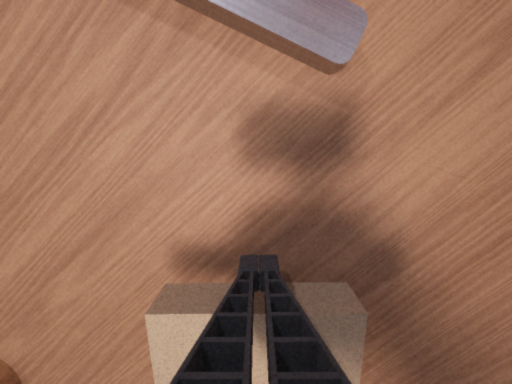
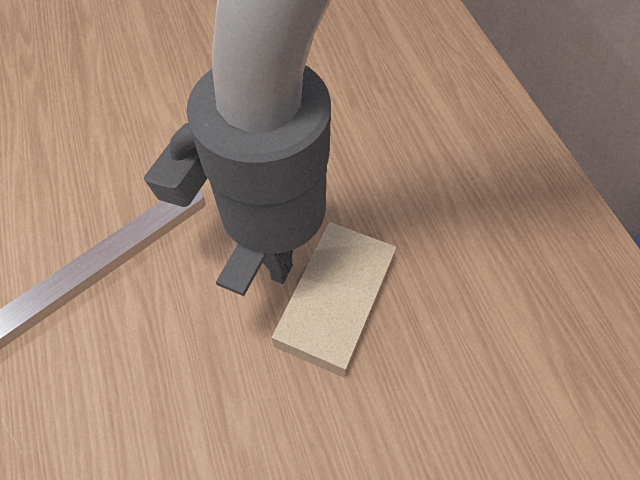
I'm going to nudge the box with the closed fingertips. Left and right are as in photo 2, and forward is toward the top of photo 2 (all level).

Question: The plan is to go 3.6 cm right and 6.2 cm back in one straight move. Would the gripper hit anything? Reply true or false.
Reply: true
